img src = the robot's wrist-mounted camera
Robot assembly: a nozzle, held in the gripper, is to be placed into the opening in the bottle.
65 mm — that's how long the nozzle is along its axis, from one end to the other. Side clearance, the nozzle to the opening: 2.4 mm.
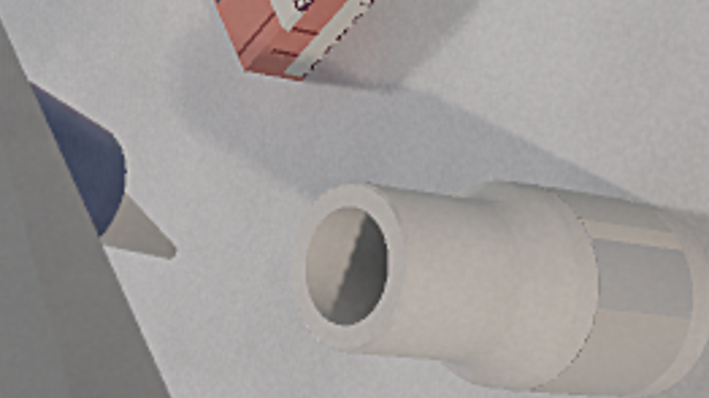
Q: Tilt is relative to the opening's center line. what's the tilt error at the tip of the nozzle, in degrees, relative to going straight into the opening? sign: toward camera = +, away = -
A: -15°

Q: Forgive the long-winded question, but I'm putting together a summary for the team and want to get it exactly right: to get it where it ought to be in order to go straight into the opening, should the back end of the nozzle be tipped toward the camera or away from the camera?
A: Away

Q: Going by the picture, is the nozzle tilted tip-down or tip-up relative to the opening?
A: tip-down

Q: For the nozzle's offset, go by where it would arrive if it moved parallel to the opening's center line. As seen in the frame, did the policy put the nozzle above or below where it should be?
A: Below
